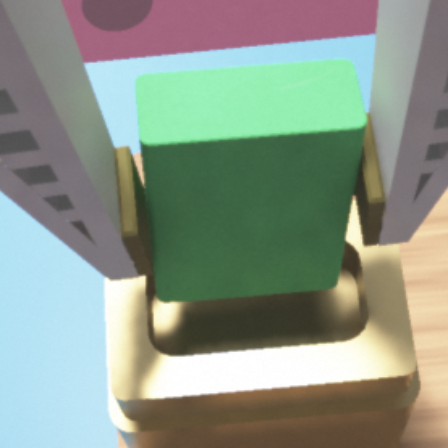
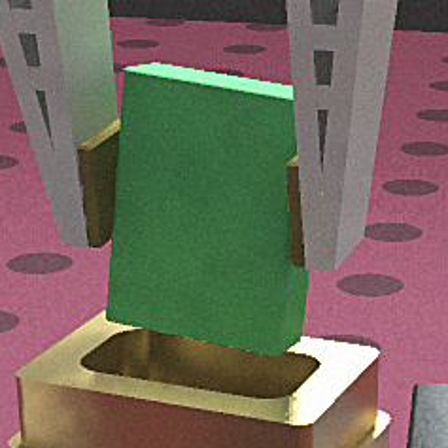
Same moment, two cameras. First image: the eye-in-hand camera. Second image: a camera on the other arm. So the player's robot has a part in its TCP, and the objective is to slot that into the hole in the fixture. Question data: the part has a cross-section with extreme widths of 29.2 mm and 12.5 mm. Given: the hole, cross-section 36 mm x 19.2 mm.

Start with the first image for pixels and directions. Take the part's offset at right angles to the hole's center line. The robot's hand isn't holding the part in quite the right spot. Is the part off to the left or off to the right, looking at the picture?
It's off to the left.
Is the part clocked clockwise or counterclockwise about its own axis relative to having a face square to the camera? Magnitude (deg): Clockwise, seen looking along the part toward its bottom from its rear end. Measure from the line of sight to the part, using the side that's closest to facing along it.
8 degrees counterclockwise
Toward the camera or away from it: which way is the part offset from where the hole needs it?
Away
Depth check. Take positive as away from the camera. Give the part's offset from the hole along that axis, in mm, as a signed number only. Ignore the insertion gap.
+4.1
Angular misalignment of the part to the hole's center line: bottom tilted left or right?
left
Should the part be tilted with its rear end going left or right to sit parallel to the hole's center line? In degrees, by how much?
4 degrees left
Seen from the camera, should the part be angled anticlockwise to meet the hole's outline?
No
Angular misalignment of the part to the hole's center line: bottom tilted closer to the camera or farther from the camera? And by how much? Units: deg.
8 degrees closer
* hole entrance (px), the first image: (255, 296)
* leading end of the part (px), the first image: (244, 264)
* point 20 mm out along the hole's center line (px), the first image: (251, 241)
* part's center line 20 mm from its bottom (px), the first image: (246, 188)
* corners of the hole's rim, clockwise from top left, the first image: (143, 254), (357, 234), (372, 339), (149, 360)
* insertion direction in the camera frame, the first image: [0.06, 0.37, 0.93]
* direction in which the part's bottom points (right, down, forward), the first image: [0.01, 0.50, 0.86]
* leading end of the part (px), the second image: (203, 330)
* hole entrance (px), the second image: (200, 362)
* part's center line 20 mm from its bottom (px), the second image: (215, 204)
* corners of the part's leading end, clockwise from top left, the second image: (101, 320), (136, 304), (304, 340), (276, 358)
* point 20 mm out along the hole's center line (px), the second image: (197, 239)
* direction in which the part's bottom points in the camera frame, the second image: [-0.13, 0.93, 0.35]
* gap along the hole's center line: 3.6 mm
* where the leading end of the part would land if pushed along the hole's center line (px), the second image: (204, 351)
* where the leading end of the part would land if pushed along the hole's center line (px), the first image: (245, 274)
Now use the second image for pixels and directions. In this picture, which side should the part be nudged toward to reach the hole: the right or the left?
It should be nudged toward the left.
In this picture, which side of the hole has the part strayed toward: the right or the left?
It has strayed toward the right.
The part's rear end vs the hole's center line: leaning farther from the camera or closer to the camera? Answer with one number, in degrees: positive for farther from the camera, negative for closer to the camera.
6
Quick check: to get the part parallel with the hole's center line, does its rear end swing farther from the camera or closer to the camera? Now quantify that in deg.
6 degrees closer
